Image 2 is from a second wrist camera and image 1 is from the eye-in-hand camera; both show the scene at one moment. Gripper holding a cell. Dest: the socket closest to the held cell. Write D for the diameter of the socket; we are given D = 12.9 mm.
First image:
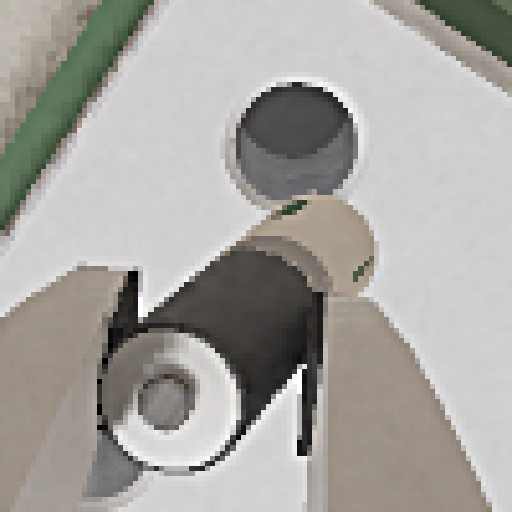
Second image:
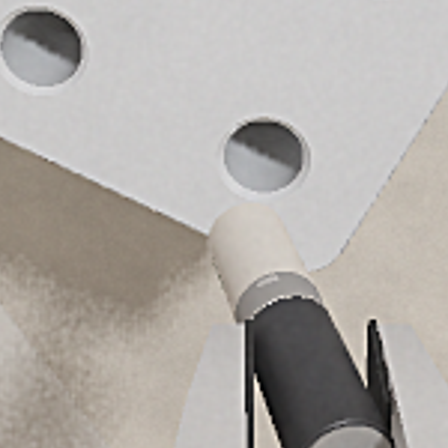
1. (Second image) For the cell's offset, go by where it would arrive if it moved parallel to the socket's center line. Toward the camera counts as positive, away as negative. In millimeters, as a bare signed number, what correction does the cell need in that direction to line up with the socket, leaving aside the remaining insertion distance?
-3.2
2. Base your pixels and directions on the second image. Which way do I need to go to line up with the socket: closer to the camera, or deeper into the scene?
Deeper into the scene.
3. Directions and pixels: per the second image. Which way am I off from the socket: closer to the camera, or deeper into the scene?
Closer to the camera.
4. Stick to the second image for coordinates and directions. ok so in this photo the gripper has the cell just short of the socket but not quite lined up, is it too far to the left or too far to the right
too far to the left
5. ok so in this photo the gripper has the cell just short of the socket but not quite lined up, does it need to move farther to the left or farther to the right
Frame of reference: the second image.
farther to the right
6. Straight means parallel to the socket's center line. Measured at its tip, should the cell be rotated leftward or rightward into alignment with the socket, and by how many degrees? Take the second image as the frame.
Rightward, 15°
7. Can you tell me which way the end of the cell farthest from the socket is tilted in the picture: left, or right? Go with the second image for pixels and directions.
Right
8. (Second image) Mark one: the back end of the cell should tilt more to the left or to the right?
left
